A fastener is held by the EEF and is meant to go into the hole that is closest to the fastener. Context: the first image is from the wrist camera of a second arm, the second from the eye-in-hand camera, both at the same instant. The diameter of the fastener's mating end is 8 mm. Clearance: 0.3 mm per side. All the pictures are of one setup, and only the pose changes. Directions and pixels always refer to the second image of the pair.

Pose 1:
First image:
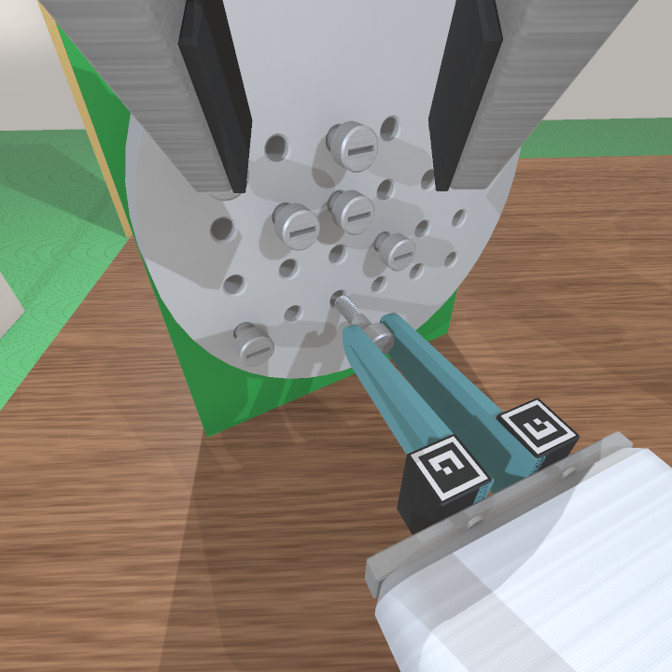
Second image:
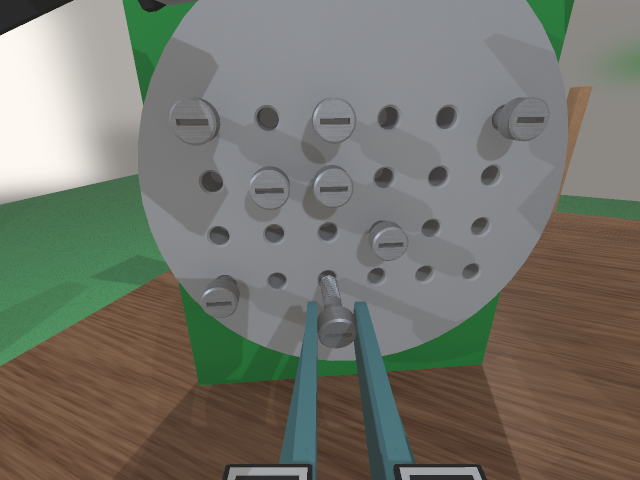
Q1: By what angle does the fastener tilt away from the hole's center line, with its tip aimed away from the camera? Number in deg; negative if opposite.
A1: -5
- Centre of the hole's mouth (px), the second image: (327,279)
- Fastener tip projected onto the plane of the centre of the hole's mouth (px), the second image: (328,279)
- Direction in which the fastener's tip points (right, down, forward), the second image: [-0.08, -0.48, 0.87]

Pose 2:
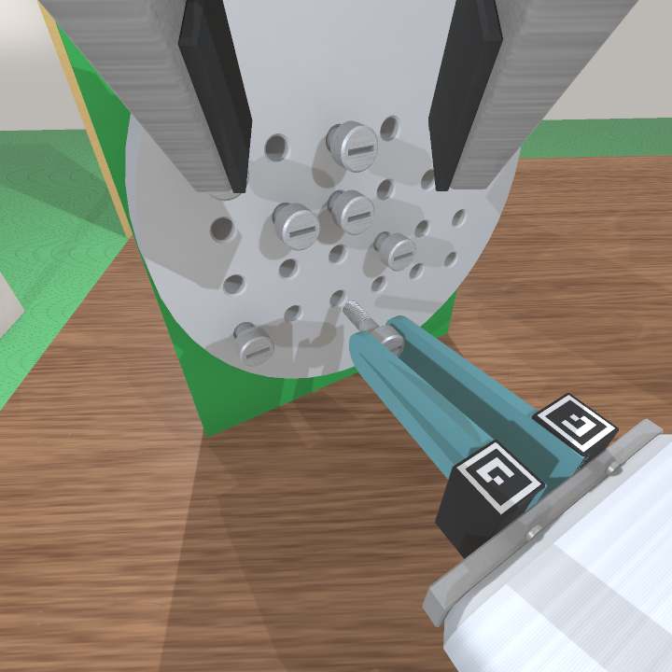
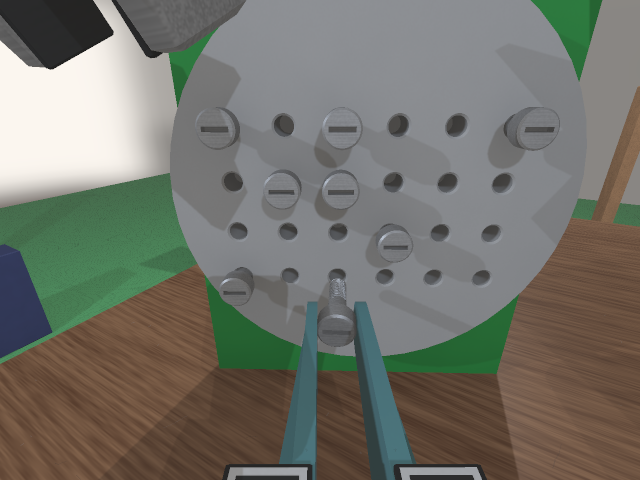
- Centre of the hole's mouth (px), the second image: (337,277)
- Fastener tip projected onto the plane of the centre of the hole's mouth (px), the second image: (337,274)
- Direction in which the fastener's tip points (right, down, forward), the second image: [0.07, -0.40, 0.92]

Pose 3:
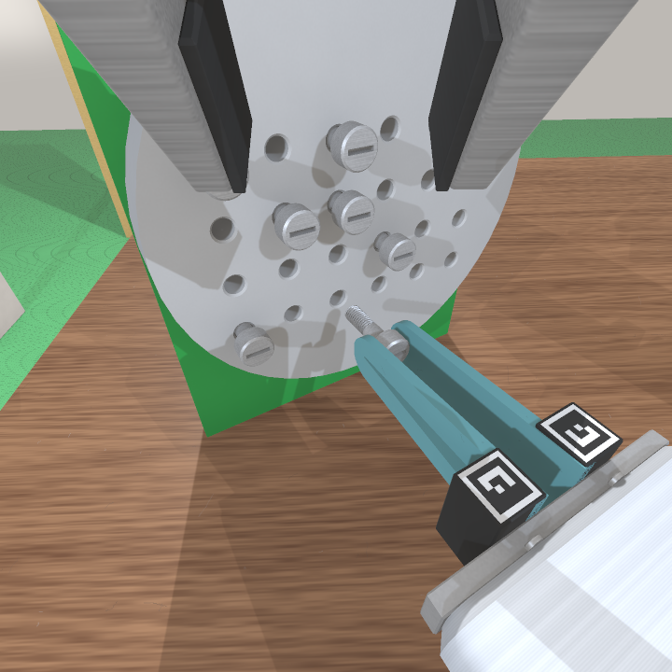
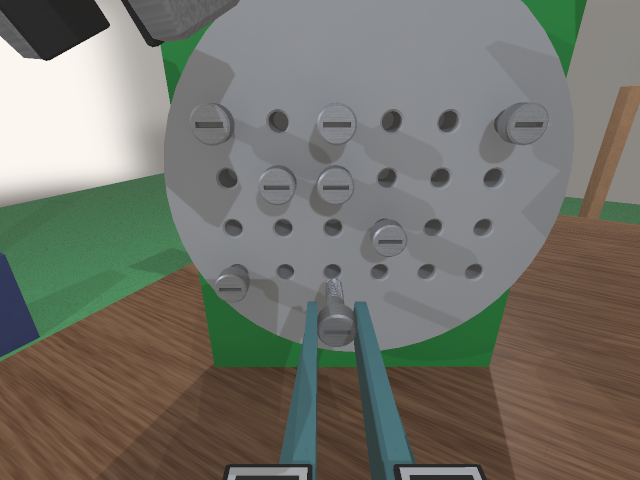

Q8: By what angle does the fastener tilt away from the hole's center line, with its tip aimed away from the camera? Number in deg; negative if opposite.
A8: 0
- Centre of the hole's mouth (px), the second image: (332,272)
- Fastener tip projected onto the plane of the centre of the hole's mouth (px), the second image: (332,272)
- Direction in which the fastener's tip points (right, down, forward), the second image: [0.00, -0.39, 0.92]
